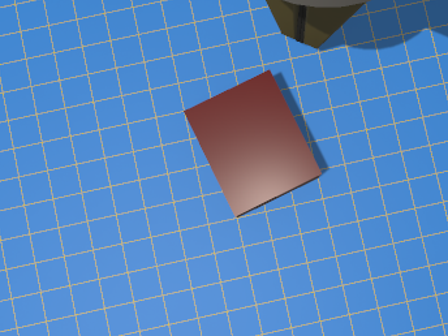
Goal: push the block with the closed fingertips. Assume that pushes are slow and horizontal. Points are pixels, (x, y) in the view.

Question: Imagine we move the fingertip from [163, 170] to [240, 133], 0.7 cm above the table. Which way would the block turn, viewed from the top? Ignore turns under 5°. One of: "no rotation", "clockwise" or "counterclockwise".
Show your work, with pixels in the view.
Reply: In the view, it goes mostly right.
The center of mass is at [253, 145].
The push's line passes above the center of mass.
Pushing right, above the center of mass, turns it clockwise.
Answer: clockwise
